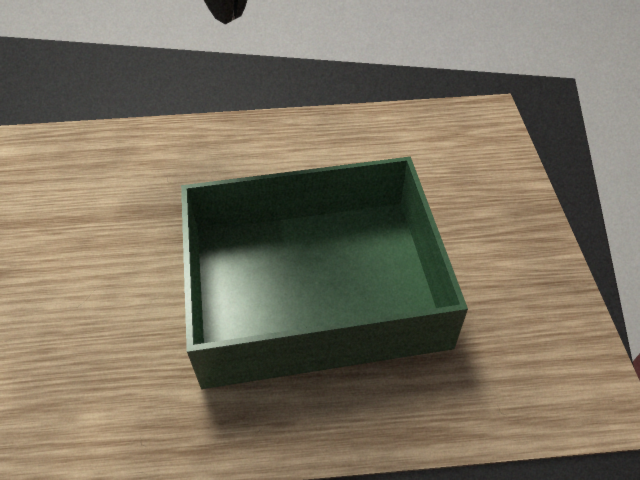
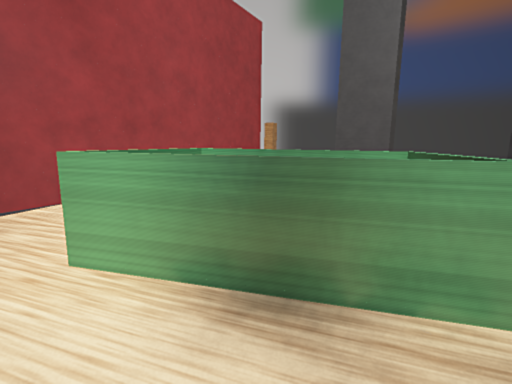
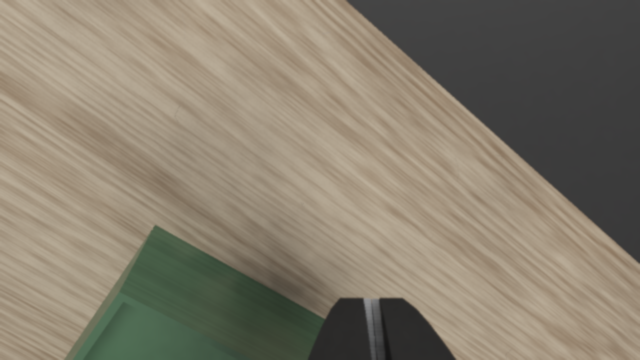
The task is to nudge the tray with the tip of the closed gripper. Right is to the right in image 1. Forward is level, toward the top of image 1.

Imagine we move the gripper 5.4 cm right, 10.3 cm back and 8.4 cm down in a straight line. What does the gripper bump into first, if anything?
The tray
